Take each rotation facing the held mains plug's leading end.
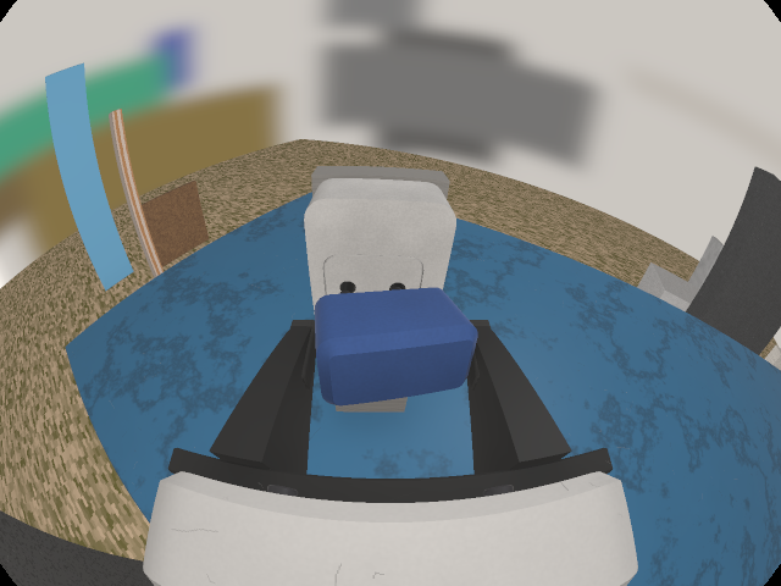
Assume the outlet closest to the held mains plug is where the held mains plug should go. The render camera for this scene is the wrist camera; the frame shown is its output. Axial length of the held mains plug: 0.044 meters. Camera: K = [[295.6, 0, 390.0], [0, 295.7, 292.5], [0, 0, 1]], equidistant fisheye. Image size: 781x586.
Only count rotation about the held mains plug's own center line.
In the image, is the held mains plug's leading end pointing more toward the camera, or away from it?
away

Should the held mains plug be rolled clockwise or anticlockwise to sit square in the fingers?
clockwise

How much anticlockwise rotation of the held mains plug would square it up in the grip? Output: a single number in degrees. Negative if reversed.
-2
